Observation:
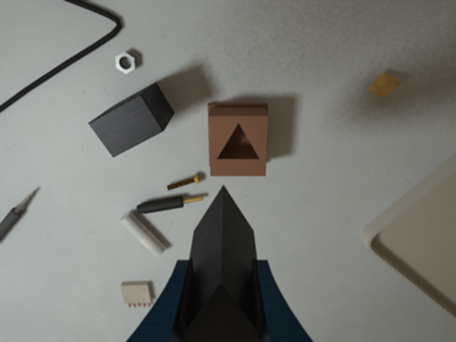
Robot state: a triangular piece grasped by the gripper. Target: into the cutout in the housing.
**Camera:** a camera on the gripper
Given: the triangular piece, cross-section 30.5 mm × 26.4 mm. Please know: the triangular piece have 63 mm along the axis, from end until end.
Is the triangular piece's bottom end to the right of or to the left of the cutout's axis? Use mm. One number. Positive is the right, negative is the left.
-9.7
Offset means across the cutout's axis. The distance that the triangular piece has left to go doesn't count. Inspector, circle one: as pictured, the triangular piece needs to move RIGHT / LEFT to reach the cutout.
Right
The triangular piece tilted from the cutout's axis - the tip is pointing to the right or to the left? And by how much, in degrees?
0.0°
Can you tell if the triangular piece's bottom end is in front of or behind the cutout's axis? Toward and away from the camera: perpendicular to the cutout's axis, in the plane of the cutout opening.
Behind
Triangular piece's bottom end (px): x=223, y=215
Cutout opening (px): x=238, y=147
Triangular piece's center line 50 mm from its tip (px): x=221, y=293
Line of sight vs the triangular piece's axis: 32.8°
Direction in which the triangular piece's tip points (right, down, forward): [0.00, -0.42, 0.91]
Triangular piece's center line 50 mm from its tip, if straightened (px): x=221, y=293
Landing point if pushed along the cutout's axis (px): x=225, y=157
